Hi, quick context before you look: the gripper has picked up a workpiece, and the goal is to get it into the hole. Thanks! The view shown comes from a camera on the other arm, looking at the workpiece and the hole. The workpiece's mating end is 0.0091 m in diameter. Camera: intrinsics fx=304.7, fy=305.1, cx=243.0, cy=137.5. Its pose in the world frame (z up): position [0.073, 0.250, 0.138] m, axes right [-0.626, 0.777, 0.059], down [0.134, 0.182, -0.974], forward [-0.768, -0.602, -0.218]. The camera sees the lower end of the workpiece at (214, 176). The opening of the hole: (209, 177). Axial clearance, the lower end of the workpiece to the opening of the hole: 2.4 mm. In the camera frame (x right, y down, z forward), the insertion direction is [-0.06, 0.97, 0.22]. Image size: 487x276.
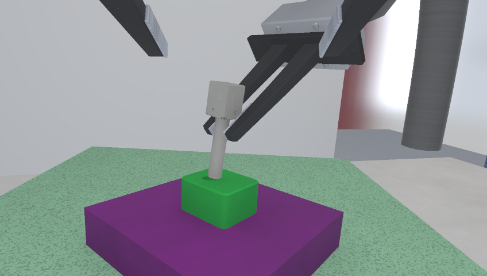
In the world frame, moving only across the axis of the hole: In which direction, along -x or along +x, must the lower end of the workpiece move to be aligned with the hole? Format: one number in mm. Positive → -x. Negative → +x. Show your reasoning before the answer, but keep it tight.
Move right ≈ -3.6 mm, along [-0.69, 0.72, 0.00]
Move farther from the camera ≈ 4.6 mm, along [-0.72, -0.69, 0.00]
x: -3.6 × -0.69 + 4.6 × -0.72 = -0.8 mm
=> 0.8

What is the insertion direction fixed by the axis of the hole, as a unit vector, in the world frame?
[0.00, 0.00, -1.00]

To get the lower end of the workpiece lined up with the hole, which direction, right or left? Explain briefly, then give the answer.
Tip at (214, 176), hole at (209, 177)
Gap along the axis ≈ 2.4 mm
Pushed straight in, it lands at (214, 179)
Its miss has a component of 5.3 px right
Scale that way ≈ 1.49 px/mm
Offset = 5.3 / 1.49 = 3.6 mm
=> Left

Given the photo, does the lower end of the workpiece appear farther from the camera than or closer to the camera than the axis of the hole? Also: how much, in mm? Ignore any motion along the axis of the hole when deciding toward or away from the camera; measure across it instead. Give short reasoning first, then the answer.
Tip at (214, 176), hole at (209, 177)
Gap along the axis ≈ 2.4 mm
Pushed straight in, it lands at (214, 179)
Its miss has a component of 2.4 px closer to the camera
Scale that way ≈ 0.52 px/mm
Offset = 2.4 / 0.52 = 4.6 mm
=> 4.6 mm closer

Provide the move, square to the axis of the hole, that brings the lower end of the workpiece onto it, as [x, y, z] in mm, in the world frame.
[-0.9, -5.8, 0.0]

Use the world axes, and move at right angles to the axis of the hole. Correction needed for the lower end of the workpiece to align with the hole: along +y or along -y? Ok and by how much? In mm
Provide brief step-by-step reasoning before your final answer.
Move right ≈ -3.6 mm, along [-0.69, 0.72, 0.00]
Move farther from the camera ≈ 4.6 mm, along [-0.72, -0.69, 0.00]
y: -3.6 × 0.72 + 4.6 × -0.69 = -5.8 mm
=> 5.8 mm -y

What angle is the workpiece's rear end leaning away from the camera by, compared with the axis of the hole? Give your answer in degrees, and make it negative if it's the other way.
-1

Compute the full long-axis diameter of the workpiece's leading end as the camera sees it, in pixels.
14

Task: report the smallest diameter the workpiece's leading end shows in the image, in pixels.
5

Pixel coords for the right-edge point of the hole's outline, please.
(216, 177)

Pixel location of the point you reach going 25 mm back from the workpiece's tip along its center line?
(219, 140)

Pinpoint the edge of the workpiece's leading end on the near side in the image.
(214, 178)

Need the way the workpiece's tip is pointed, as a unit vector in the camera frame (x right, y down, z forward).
[-0.15, 0.96, 0.23]
